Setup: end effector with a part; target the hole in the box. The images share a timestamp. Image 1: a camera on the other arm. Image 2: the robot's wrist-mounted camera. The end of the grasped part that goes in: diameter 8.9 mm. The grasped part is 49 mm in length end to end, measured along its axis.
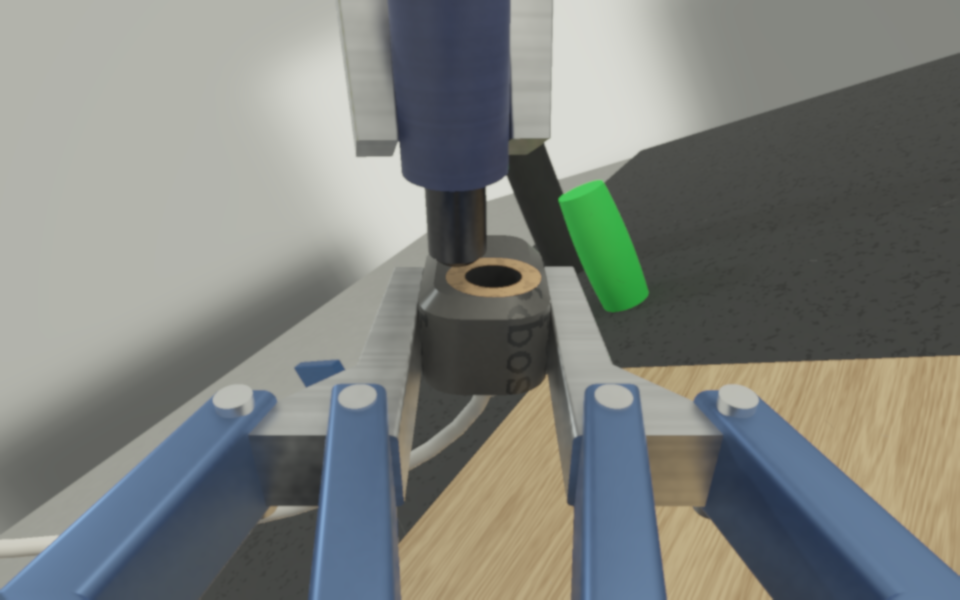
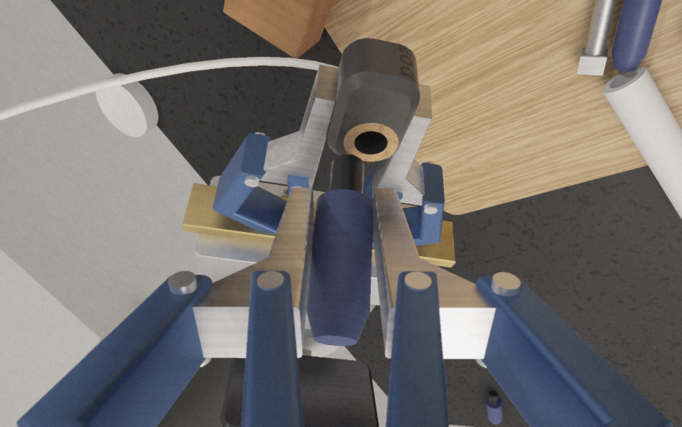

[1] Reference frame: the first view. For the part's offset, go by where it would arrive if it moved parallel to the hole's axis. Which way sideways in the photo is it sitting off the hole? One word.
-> left
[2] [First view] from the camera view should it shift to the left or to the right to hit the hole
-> to the right
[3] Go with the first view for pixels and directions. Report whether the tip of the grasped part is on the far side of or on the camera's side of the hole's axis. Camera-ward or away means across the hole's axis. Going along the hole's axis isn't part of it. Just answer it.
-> camera's side
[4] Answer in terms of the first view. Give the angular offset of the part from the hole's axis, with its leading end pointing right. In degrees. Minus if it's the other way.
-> 1
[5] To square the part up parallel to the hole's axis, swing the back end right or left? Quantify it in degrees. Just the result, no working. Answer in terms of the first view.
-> right, 1 degree
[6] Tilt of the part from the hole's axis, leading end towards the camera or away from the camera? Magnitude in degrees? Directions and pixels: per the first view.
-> away, 7 degrees
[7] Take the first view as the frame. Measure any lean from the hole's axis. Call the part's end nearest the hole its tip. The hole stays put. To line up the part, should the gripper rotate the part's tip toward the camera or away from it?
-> Rotate the tip 7° toward the camera.
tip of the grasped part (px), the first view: (457, 257)
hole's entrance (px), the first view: (493, 276)
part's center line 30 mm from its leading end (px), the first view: (451, 49)
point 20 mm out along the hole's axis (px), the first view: (494, 151)
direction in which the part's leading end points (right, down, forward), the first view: [0.01, 0.84, 0.55]
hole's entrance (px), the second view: (370, 143)
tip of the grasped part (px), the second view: (348, 160)
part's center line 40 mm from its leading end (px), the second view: (338, 301)
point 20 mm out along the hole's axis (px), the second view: (371, 201)
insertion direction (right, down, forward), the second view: [0.03, -0.82, 0.58]
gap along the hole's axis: 4.7 mm
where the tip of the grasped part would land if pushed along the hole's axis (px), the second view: (348, 147)
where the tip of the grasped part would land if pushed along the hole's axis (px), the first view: (458, 284)
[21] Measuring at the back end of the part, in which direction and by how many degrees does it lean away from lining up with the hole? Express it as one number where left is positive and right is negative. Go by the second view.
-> +2°
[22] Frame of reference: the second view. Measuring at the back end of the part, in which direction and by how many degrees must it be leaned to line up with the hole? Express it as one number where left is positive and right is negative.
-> -2°
